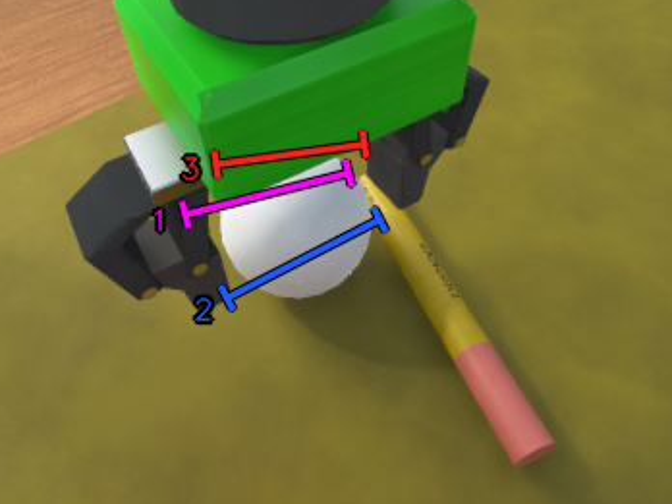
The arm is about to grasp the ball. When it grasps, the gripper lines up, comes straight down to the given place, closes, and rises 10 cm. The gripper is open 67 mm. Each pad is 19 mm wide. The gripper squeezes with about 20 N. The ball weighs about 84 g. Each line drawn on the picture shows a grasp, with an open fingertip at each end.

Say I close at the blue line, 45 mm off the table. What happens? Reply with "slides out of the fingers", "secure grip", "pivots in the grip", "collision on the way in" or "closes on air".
slides out of the fingers
